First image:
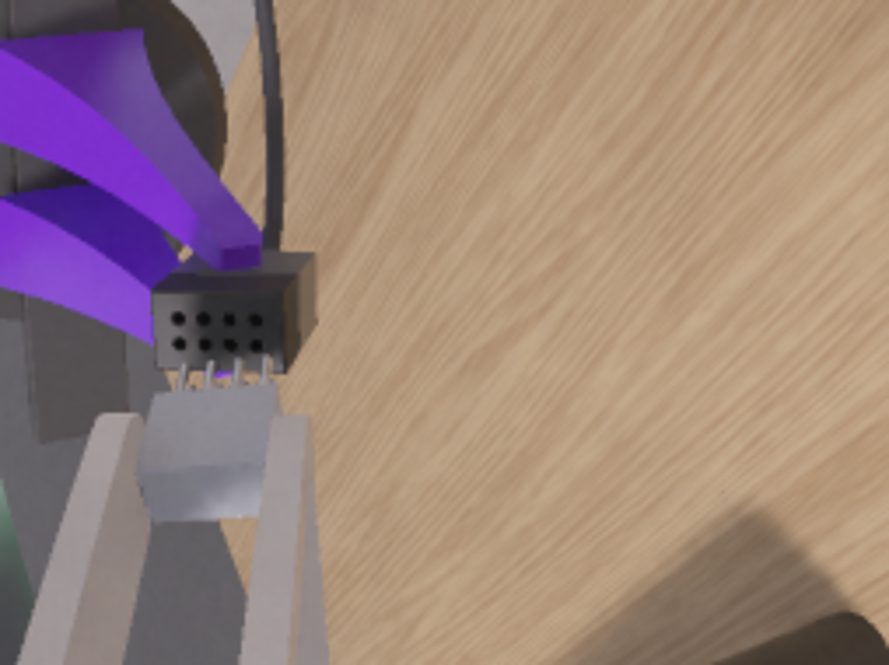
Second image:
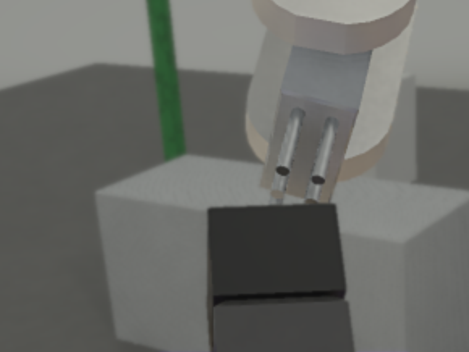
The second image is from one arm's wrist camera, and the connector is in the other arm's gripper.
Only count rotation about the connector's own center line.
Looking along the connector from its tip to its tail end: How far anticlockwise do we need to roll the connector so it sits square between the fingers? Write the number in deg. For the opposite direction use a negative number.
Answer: +6
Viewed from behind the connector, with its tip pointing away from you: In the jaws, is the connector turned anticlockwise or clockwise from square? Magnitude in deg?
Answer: anticlockwise, 6°
